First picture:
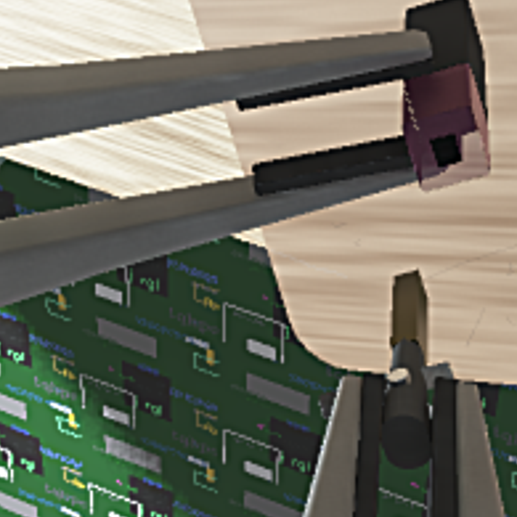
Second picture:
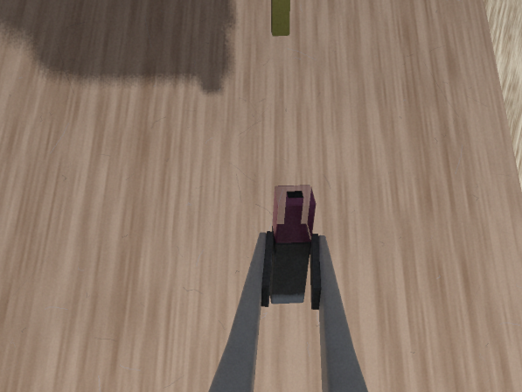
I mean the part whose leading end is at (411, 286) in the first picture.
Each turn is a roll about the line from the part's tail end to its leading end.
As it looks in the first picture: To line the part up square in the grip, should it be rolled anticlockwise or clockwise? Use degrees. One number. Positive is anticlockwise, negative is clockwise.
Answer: -20.3
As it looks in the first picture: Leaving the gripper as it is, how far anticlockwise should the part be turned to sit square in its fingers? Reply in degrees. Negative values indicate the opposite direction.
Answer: -20.3
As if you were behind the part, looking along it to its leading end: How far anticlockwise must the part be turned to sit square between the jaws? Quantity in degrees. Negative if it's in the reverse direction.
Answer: -20.3
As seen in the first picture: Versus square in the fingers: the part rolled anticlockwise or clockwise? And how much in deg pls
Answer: 20.3° anticlockwise
